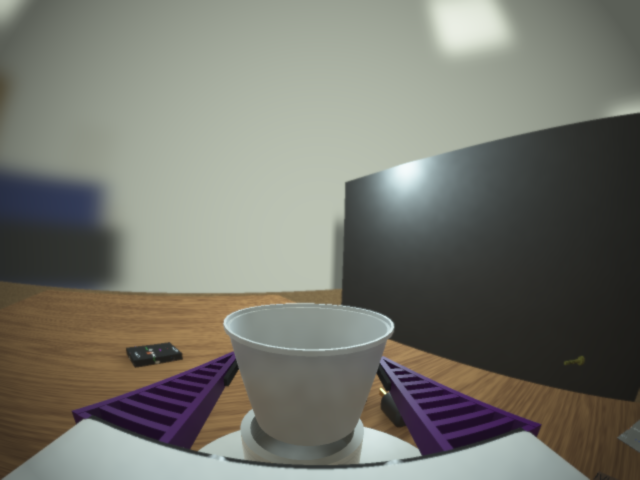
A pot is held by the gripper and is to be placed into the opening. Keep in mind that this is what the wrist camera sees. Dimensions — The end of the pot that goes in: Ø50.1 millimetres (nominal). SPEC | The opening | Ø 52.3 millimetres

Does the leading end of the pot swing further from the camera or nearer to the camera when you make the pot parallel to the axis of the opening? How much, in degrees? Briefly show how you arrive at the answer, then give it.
Leading end at (307, 414)
50 mm back along its center line: (308, 320)
If it were straight, that would be at (310, 320)
The difference has a component of 0.1 px nearer to the camera
At about 0.58 px/mm, that's 0.1 / 0.58 = 0.2 mm
Its top leans asin(0.2 / 50) = 0° that way
Answer: 0°

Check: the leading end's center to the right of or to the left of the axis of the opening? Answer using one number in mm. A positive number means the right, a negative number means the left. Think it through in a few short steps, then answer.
Leading end at (307, 414), opening at (302, 426)
Gap along the axis ≈ 8.2 mm
Pushed straight in, it lands at (307, 426)
Its miss has a component of 4.9 px to the right
Scale that way ≈ 1.99 px/mm
Offset = 4.9 / 1.99 = 2.5 mm
Answer: 2.5

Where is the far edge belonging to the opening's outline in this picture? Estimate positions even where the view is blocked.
(303, 400)

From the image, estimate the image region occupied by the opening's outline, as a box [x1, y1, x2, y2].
[250, 400, 354, 460]

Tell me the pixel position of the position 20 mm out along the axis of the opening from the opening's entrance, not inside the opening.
(302, 394)

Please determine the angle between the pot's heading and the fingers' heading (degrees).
90°

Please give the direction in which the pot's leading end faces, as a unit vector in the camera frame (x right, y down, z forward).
[-0.02, 1.00, -0.03]
